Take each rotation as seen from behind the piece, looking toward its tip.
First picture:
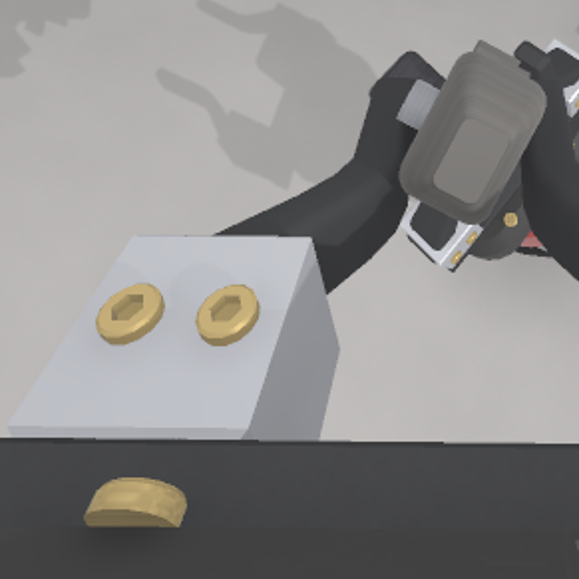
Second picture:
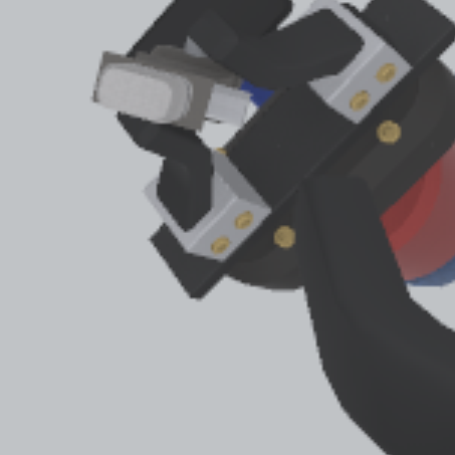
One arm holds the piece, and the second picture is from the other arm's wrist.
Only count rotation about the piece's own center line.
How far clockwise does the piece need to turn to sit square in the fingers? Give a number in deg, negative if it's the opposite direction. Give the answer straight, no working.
-27

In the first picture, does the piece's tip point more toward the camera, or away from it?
away

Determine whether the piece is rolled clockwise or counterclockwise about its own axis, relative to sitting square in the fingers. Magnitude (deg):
clockwise, 27°
